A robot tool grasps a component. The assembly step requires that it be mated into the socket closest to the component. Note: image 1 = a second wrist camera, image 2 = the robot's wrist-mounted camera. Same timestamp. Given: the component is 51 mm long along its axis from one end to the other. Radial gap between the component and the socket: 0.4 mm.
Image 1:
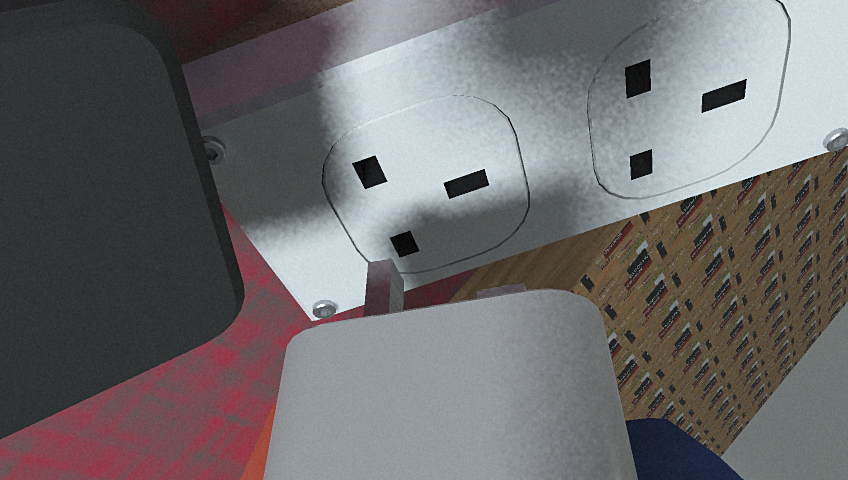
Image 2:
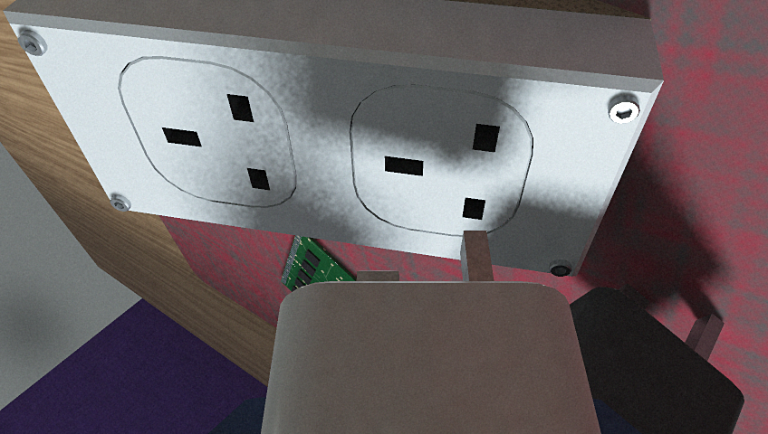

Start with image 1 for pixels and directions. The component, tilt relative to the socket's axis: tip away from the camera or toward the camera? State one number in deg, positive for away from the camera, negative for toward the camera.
-1

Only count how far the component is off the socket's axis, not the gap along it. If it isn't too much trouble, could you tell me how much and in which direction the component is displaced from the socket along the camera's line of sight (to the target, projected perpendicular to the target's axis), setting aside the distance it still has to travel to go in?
1 mm toward the camera

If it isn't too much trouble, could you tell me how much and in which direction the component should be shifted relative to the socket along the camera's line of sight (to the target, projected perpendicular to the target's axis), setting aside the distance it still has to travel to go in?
1 mm away from the camera
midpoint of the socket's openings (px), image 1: [431, 196]
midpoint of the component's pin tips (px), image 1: [459, 298]
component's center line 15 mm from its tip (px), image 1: [462, 376]
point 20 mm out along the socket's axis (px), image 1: [451, 267]
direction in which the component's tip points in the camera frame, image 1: [0.00, -0.76, 0.65]
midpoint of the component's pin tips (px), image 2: [417, 275]
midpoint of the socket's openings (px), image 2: [436, 170]
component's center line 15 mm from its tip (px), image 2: [419, 345]
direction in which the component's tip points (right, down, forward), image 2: [0.00, -0.76, 0.65]
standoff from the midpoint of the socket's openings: 28 mm
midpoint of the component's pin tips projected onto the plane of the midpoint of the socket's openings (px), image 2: [436, 173]
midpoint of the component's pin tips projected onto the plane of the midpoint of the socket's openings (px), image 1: [430, 192]
